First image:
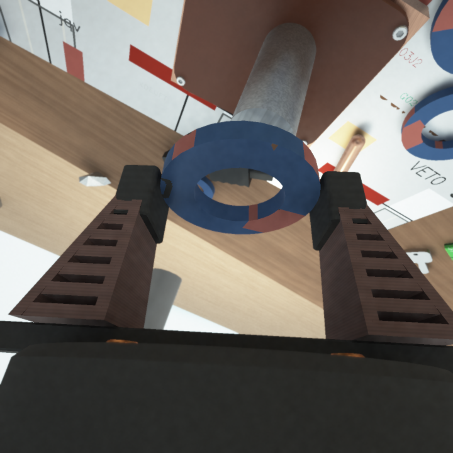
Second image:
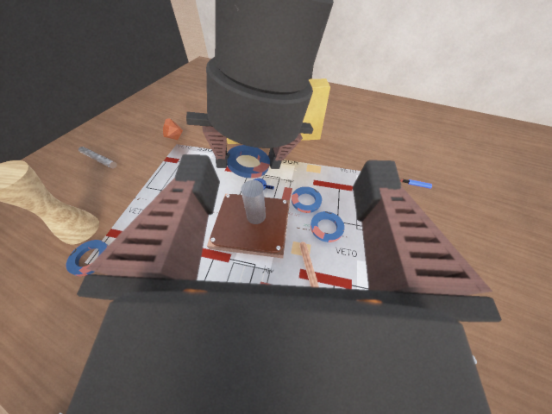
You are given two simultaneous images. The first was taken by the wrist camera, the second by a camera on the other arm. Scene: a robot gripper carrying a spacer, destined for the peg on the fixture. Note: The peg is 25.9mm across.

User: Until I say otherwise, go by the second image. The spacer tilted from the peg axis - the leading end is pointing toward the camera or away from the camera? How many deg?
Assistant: Toward, 1°
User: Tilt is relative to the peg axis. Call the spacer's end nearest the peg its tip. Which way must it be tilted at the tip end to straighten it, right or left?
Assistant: right
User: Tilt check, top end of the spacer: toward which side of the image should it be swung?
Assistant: Left
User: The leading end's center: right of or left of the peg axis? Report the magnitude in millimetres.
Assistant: Left, 0.6 mm
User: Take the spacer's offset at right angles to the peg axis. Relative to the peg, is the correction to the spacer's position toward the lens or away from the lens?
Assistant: Toward the lens
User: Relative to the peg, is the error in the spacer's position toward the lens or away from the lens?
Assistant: Away from the lens
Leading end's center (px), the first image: x=239, y=181
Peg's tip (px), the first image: x=260, y=137
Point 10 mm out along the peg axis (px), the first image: x=254, y=156
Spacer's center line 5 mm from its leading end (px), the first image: x=239, y=195
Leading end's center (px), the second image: x=247, y=163
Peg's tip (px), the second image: x=252, y=188
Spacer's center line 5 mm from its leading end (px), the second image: x=248, y=159
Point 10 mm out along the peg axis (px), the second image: x=251, y=182
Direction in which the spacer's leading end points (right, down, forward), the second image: [-0.22, 0.63, 0.75]
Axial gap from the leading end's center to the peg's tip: 30.2 mm
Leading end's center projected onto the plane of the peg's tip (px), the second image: x=250, y=182
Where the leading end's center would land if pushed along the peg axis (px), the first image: x=262, y=116
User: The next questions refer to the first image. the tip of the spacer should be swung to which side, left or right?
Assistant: right
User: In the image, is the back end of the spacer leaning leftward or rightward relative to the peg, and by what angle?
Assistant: Rightward, 13°
